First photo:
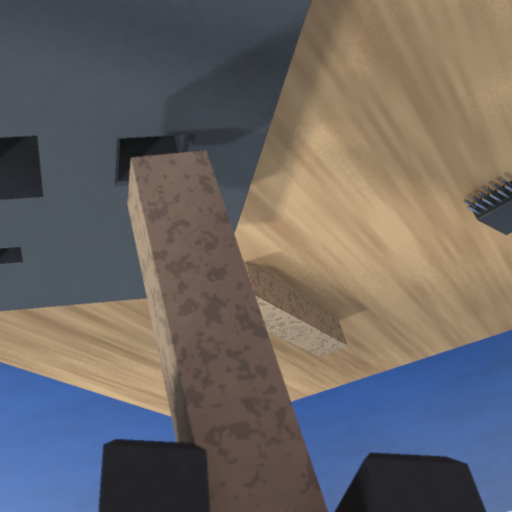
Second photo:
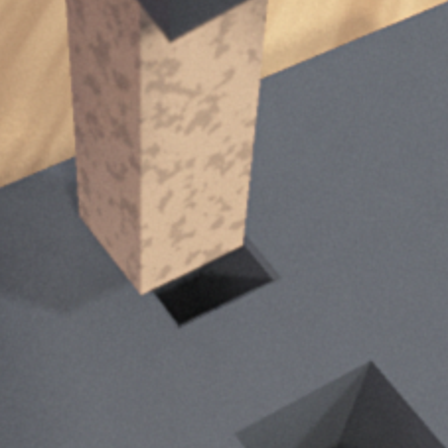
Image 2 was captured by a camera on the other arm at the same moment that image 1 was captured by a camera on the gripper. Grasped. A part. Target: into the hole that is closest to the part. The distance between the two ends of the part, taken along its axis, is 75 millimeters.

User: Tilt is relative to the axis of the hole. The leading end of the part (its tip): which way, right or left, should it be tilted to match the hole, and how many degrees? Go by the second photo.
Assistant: Left, 3°

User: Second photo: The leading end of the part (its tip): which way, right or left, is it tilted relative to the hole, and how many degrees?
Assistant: Right, 3°

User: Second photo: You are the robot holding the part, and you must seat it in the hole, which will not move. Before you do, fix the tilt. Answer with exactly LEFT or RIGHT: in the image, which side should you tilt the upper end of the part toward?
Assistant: RIGHT

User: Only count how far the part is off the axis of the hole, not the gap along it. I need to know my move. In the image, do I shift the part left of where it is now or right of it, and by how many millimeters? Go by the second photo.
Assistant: Right of it, 4.5 mm

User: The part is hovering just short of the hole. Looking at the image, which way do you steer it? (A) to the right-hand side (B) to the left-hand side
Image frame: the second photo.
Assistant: A

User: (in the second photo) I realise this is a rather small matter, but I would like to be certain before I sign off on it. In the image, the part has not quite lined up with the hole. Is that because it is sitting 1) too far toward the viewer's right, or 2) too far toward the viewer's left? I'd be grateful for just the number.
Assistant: 2

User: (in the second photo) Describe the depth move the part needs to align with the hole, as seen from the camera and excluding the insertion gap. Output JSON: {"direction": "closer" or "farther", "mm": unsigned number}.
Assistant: {"direction": "farther", "mm": 2.9}

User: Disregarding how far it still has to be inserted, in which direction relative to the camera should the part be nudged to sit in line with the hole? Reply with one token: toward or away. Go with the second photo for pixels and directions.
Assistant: away

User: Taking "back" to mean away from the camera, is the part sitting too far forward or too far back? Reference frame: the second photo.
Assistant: too far forward
